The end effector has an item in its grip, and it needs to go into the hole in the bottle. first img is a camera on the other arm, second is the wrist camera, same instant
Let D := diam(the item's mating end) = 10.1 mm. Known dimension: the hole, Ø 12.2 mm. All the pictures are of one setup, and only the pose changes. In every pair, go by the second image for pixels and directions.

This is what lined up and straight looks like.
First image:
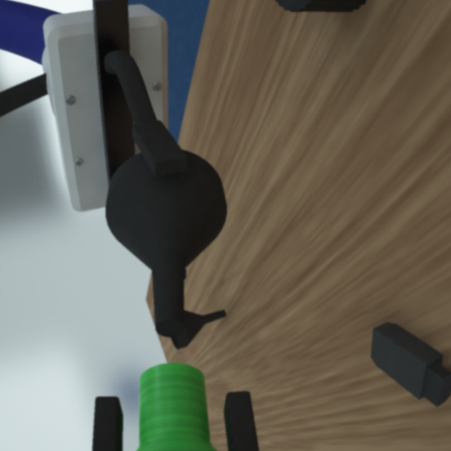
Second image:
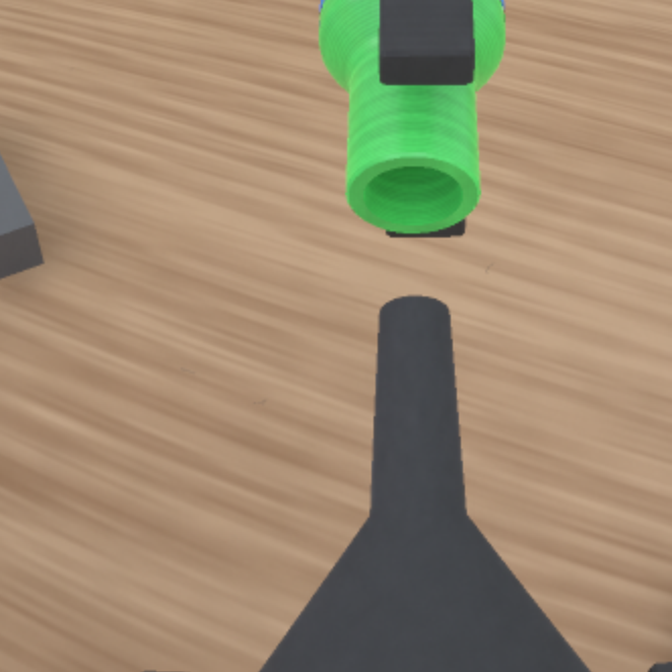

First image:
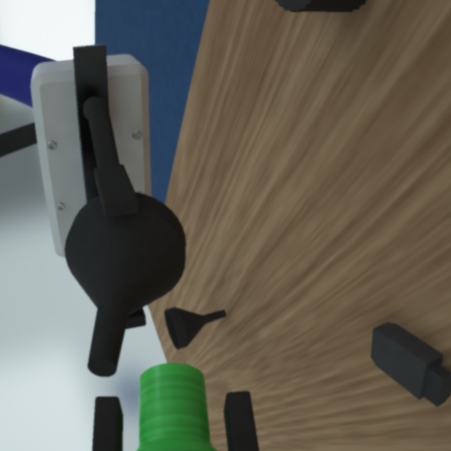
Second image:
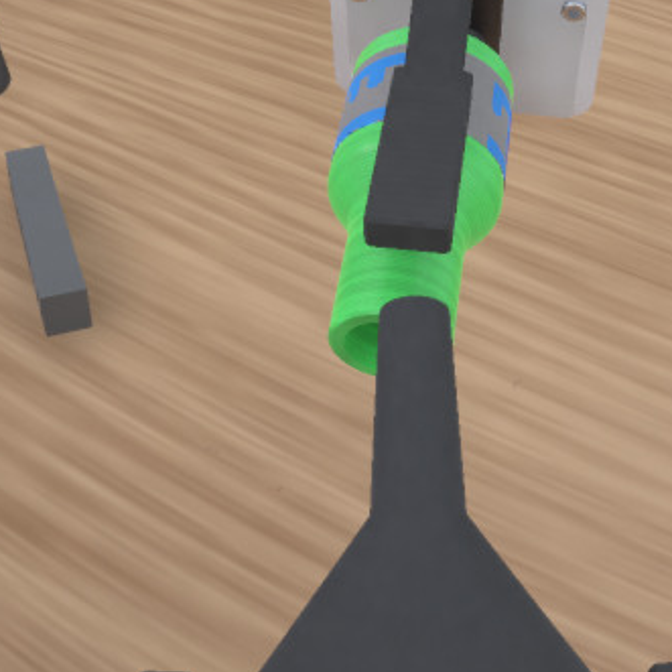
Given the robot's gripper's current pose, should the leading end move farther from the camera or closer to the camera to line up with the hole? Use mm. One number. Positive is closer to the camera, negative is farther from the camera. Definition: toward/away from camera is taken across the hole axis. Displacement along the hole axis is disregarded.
-19.2
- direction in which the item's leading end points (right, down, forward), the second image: [-0.05, -0.83, 0.55]

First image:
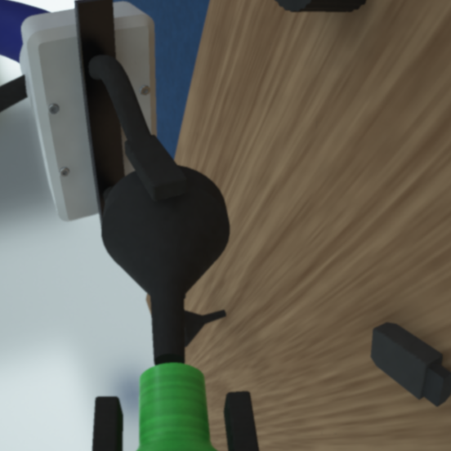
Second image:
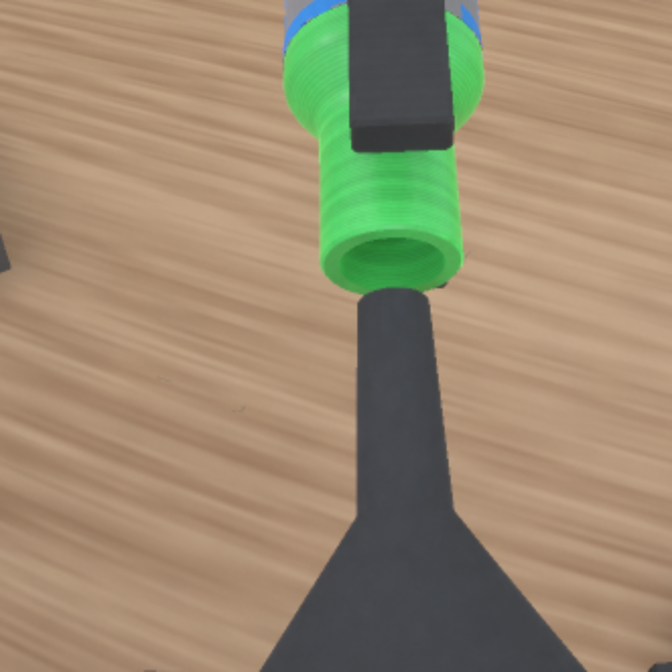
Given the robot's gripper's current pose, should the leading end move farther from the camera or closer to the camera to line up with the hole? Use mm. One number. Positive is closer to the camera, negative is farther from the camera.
-0.5
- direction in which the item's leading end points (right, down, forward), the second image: [-0.09, -0.86, 0.50]
